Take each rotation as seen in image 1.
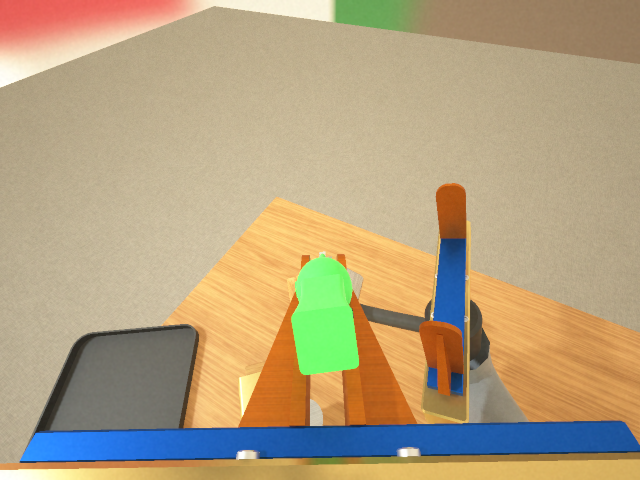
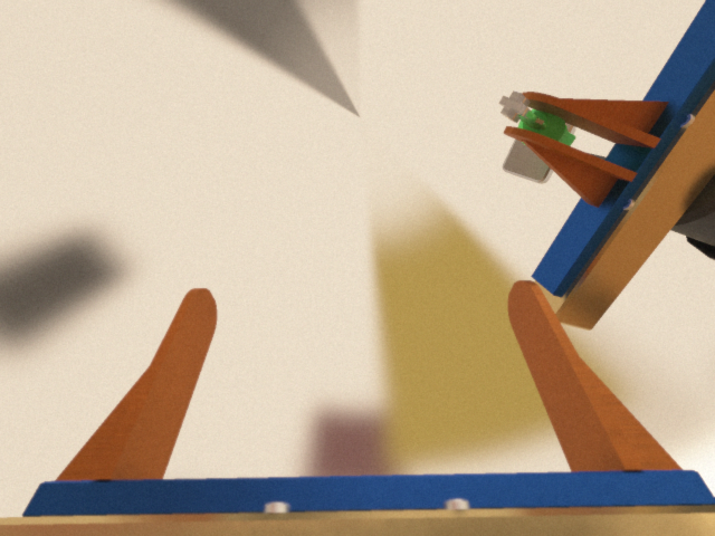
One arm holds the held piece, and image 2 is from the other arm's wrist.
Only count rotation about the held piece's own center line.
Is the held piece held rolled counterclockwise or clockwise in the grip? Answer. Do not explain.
counterclockwise
